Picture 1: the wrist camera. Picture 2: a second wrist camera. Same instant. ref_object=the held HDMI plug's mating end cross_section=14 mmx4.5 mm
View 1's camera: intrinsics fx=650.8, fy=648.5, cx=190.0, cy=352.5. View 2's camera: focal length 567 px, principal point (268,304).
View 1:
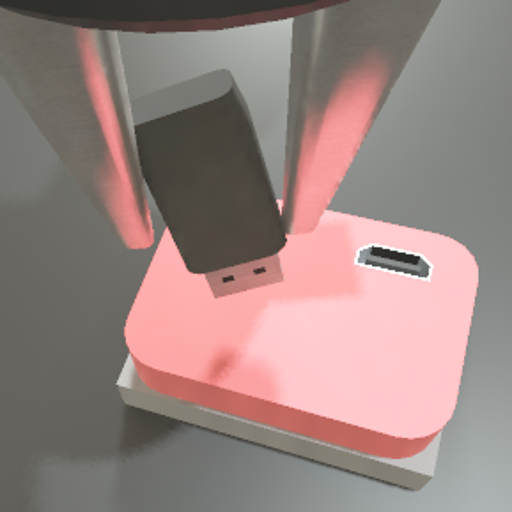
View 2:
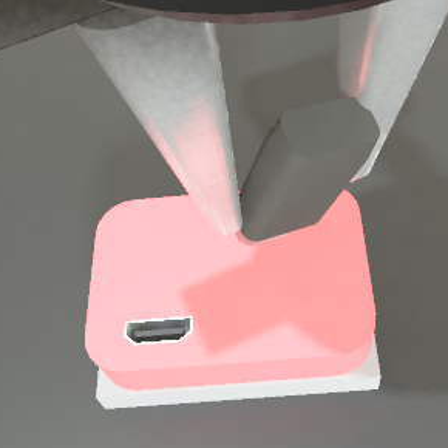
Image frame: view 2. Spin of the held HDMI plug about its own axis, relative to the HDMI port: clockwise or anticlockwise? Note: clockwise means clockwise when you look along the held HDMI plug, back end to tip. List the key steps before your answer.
Across its tip, its midline runs from (261,223) to (269,240)
Matched to the HDMI port, that would run from (265,223) to (265,241)
So it's rolled about 22° anticlockwise
Answer: anticlockwise

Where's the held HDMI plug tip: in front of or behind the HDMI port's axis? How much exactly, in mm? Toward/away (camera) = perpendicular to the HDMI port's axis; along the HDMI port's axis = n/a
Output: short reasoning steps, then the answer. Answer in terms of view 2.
View 2: tip at (265,232), HDMI port at (158,330)
View 1: tip at (249,282), HDMI port at (394,260)
Let g be the gap along the axis, d the offset away from view 2's camera, and s the offset to the right in view 2
s ≈ 30.0 mm
In view 2 it looks 7.4 mm out along the axis: 0.48 g + 0.85 d - 0.21 s = 7.4
In view 1 it looks -12.0 mm out along the axis: 0.59 g - 0.76 d - 0.28 s = -12.0
Solving: g = 8.5 mm, d = 11.3 mm
Answer: behind, 11.3 mm

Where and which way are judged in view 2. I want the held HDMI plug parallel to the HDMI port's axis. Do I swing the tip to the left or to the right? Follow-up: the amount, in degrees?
right, 16°

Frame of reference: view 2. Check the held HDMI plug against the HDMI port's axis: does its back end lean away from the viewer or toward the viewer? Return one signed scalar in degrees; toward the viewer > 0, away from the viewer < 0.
14

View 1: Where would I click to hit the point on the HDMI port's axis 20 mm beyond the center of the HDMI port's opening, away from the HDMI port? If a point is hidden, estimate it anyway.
(416,198)

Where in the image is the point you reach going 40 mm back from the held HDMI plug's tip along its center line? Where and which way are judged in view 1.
(177,98)

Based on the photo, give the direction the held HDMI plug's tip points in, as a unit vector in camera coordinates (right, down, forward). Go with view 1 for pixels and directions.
[0.33, 0.63, 0.70]

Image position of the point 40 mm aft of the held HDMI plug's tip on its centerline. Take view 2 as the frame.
(331,126)

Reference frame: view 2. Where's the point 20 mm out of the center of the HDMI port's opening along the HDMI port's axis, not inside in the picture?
(133,288)

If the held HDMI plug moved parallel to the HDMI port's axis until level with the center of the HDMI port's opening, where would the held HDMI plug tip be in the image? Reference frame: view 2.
(268,252)

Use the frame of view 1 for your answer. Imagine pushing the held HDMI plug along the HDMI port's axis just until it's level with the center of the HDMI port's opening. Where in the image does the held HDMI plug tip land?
(249,304)
